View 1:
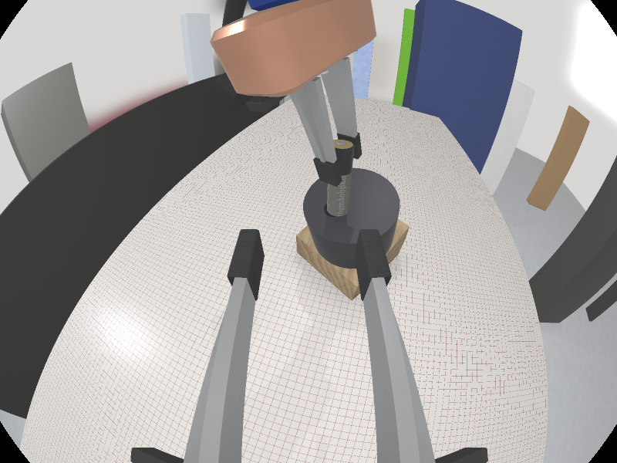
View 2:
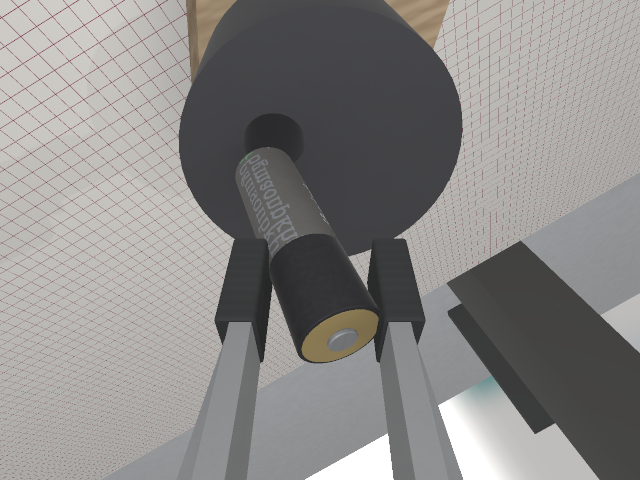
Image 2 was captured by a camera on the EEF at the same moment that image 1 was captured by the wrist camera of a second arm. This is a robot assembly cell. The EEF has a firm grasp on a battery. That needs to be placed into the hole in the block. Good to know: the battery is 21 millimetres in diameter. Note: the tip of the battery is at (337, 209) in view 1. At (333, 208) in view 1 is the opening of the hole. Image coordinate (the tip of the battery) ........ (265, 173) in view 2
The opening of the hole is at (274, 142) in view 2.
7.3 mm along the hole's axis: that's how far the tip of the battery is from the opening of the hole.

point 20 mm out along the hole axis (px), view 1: (331, 195)
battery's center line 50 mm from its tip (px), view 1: (340, 165)
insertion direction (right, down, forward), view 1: [0.19, 0.54, 0.82]
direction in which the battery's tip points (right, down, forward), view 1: [0.03, 0.71, 0.71]
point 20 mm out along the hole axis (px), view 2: (274, 174)
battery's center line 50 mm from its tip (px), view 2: (312, 274)
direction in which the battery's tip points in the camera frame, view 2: [-0.35, -0.65, 0.68]
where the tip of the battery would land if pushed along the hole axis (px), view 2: (265, 162)
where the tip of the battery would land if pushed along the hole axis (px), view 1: (338, 214)

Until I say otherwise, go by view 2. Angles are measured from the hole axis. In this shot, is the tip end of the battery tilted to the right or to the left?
It's tilted to the left.

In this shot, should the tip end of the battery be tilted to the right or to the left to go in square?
It should be tilted to the right.

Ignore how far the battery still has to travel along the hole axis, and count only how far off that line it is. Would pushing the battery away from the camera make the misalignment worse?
Yes

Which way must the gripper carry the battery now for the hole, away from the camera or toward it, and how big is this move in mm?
Toward the camera, 8.2 mm.

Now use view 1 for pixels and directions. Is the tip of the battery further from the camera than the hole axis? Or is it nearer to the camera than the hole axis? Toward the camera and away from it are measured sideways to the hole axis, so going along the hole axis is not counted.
nearer

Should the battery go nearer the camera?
No
